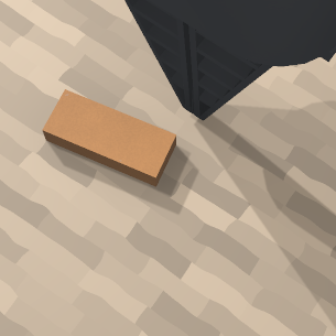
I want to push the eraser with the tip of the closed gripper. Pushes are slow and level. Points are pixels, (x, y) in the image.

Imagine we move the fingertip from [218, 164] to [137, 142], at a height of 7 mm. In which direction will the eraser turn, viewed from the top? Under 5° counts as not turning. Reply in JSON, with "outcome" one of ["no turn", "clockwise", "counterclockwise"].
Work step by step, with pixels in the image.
In the image, it goes mostly left.
The center of mass is at [110, 137].
The push's line passes through the center of mass.
Pushing left, through the center of mass, slides it with almost no turn.
Answer: {"outcome": "no turn"}
